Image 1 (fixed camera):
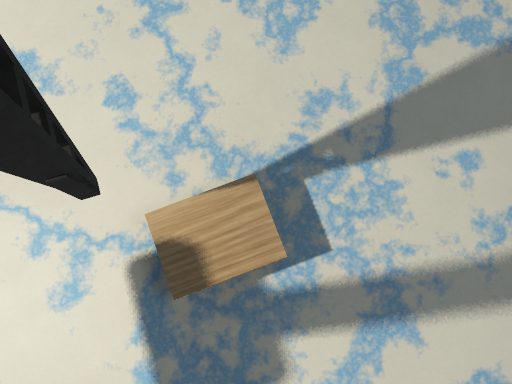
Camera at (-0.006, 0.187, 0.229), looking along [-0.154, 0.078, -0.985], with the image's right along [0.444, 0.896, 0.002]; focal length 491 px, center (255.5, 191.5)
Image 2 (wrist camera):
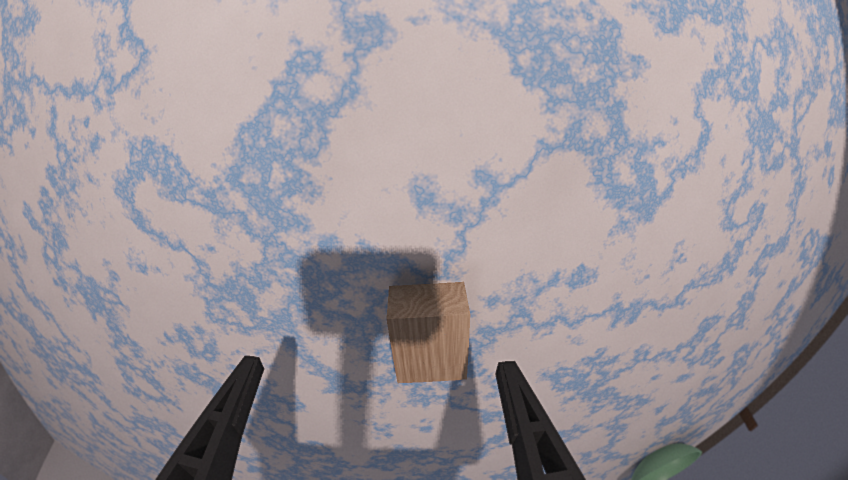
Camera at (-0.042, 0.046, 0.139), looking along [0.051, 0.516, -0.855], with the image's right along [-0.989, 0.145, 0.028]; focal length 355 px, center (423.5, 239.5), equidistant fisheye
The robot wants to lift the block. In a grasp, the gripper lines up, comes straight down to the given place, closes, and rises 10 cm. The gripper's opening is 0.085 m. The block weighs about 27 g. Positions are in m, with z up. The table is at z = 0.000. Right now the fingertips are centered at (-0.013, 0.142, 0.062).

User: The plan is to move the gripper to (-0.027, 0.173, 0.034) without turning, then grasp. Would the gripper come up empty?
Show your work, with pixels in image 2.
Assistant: Open fingertips: (334, 357) and (515, 355)
Their height above the table: 0.034 m
Way in: clear.
Between the pads: nothing. They close 0.010 m short of it.
Answer: Yes

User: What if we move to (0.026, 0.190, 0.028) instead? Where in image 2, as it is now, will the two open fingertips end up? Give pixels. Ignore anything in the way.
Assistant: (257, 372) and (410, 380)

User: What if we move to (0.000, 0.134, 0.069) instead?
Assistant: (217, 363) and (459, 375)

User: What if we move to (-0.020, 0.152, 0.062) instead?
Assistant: (289, 379) and (514, 380)

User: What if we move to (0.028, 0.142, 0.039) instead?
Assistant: (203, 325) and (386, 336)

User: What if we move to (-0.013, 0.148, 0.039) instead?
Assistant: (283, 330) and (486, 333)

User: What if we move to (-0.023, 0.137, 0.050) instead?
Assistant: (288, 328) and (516, 329)

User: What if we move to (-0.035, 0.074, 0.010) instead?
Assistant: (294, 127) and (518, 128)
